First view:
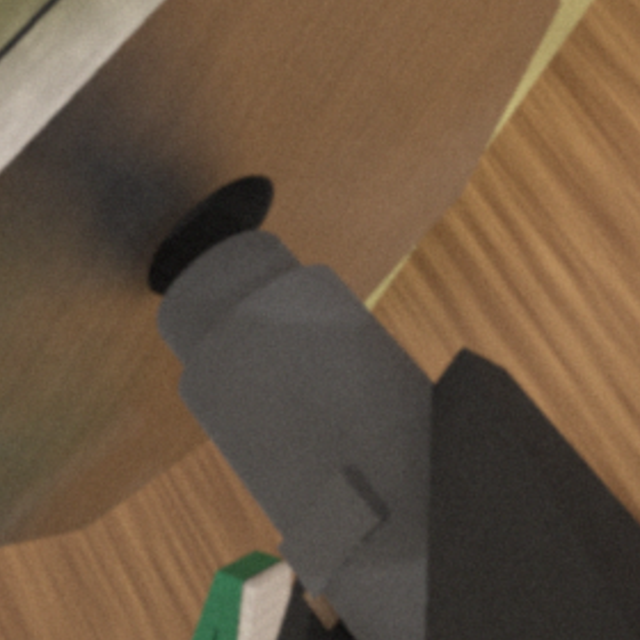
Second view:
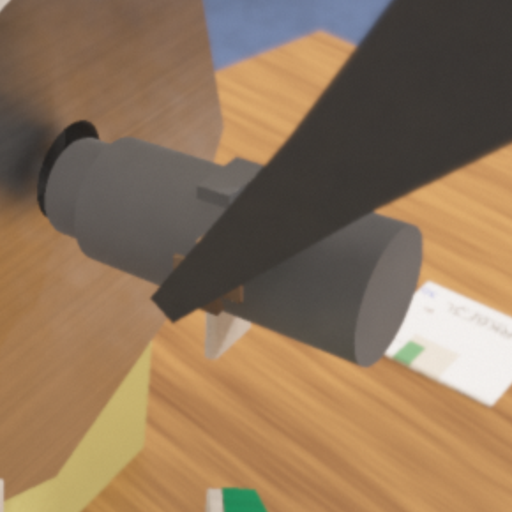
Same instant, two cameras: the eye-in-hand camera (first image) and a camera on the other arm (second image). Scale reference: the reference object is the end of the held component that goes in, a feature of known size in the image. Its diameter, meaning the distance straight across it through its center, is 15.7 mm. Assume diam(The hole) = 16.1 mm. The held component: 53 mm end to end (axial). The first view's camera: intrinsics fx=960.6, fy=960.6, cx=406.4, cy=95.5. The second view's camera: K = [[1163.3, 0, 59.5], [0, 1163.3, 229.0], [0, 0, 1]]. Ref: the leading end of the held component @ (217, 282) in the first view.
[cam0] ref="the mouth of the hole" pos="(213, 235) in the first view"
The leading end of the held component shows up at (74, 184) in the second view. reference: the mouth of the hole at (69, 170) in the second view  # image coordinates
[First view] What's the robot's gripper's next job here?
Tilt the held component's tail end 3° right and 3° farther from the camera, pivoting on its tip. Shift the held component 3 mm right and 2 mm closer to the camera. Then push it straight in.
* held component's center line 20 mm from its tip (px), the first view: (335, 426)
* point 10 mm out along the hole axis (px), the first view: (274, 299)
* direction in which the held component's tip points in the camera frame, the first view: [-0.66, -0.62, 0.42]
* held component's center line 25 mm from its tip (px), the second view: (209, 232)
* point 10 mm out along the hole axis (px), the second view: (120, 191)
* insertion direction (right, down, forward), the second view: [-0.80, -0.35, 0.50]
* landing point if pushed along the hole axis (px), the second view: (56, 177)
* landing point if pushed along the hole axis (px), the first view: (196, 259)

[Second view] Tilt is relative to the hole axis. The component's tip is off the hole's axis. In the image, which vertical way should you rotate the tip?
Up

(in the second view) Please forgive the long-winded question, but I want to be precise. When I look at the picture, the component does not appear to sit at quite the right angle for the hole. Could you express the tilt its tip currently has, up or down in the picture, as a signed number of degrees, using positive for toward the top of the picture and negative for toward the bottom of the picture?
-2°
